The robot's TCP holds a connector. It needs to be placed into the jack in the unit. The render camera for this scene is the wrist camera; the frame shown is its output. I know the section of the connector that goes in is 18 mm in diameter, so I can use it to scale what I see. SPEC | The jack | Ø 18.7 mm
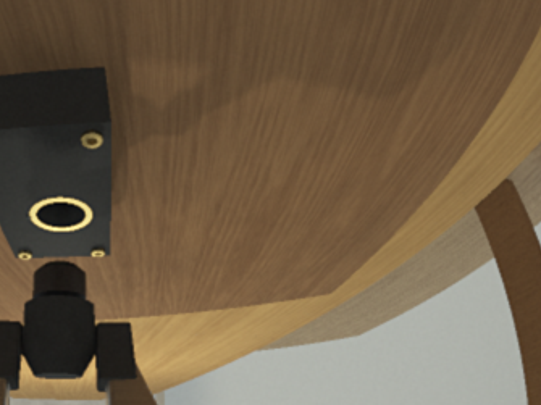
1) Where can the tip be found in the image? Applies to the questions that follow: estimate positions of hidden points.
(60, 268)

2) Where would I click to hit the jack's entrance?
(60, 215)

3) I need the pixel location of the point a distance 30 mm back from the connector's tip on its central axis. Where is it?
(58, 354)

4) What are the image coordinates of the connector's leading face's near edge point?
(60, 260)

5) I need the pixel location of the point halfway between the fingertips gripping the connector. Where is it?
(58, 329)

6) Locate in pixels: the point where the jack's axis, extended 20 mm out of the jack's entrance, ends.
(60, 264)

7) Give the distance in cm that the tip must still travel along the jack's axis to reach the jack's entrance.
2.13 cm

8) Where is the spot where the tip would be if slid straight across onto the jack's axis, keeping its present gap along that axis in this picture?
(60, 268)

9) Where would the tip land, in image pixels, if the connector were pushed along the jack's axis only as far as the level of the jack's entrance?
(60, 215)
